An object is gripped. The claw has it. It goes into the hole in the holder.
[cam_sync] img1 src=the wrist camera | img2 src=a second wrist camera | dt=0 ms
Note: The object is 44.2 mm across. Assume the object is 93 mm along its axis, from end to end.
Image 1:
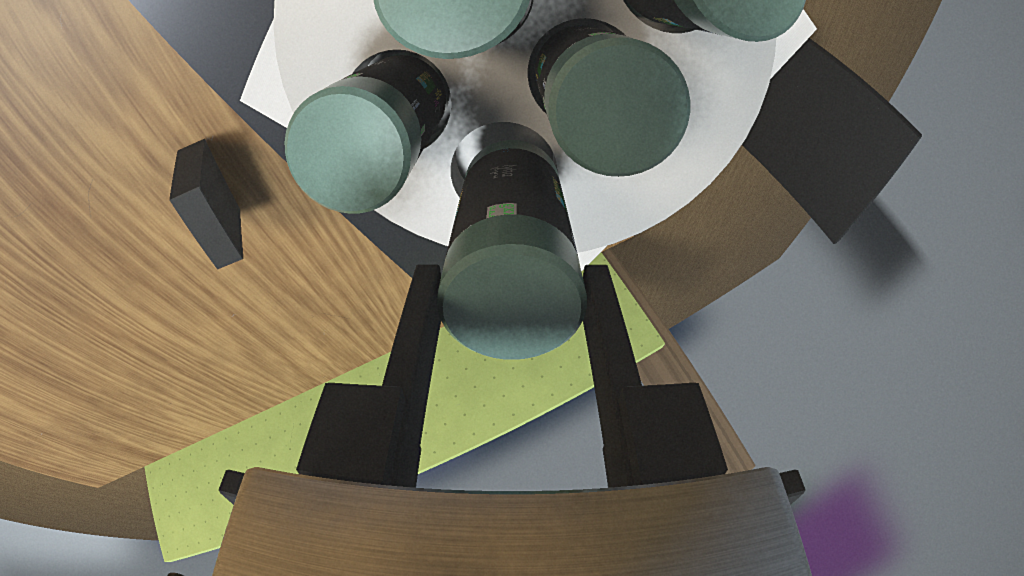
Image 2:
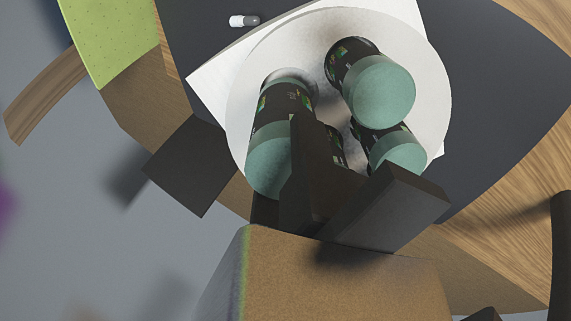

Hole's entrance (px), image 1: (503, 173)
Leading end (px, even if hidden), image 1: (512, 182)
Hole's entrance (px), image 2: (289, 95)
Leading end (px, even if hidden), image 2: (284, 101)
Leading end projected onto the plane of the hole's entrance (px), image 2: (284, 98)
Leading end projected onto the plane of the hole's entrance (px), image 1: (512, 177)

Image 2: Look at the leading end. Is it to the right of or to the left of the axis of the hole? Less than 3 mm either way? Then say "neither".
Left

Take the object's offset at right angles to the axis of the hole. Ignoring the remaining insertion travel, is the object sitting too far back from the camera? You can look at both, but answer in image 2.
Yes.

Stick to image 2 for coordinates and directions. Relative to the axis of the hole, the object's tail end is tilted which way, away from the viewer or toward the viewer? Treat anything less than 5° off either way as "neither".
neither

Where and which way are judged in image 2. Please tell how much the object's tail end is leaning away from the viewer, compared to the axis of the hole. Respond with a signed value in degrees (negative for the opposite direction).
0
